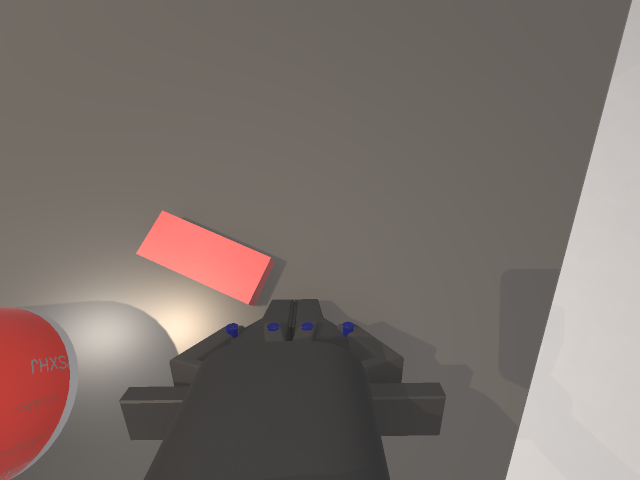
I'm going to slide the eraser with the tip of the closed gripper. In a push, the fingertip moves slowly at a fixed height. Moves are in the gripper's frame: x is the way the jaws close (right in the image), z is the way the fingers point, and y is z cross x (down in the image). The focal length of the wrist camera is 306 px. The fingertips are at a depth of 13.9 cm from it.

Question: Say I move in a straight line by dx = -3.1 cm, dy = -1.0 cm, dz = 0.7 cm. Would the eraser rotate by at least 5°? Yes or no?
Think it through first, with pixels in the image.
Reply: The push goes from [295, 317] to [228, 290].
In the image, it goes mostly left.
The center of mass is at [208, 258].
The push's line passes below the center of mass.
Pushing left, below the center of mass, turns it clockwise.
Answer: Yes
